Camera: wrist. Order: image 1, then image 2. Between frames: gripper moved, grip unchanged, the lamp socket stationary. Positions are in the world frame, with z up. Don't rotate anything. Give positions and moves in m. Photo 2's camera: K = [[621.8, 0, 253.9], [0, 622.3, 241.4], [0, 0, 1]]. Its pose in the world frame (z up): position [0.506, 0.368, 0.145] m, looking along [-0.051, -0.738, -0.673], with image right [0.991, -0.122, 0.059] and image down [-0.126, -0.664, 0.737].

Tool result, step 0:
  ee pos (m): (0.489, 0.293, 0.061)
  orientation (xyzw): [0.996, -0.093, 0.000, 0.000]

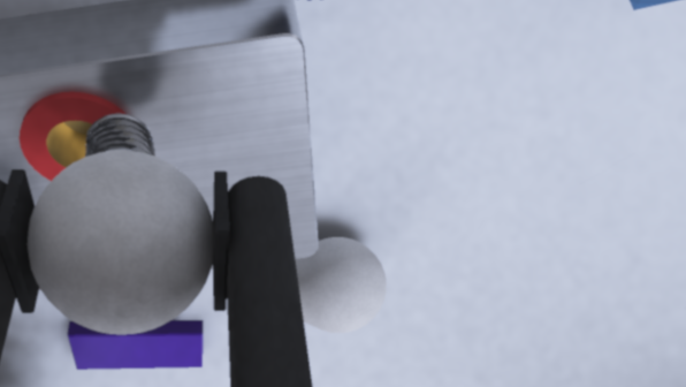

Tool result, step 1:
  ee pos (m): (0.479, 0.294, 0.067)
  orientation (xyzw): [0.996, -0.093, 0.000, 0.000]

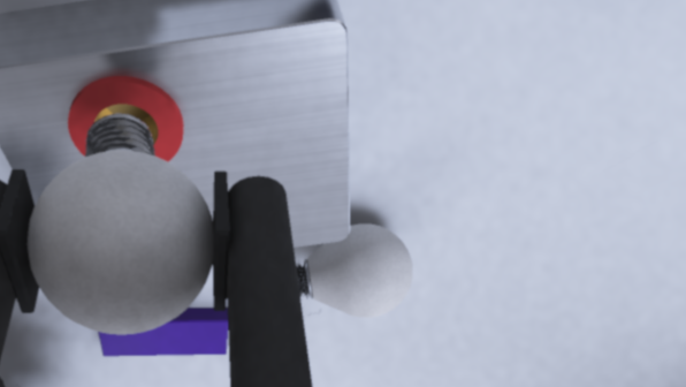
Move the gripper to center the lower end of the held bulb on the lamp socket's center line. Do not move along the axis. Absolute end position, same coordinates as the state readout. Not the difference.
(0.477, 0.287, 0.067)

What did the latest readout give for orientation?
[0.996, -0.093, 0.000, 0.000]
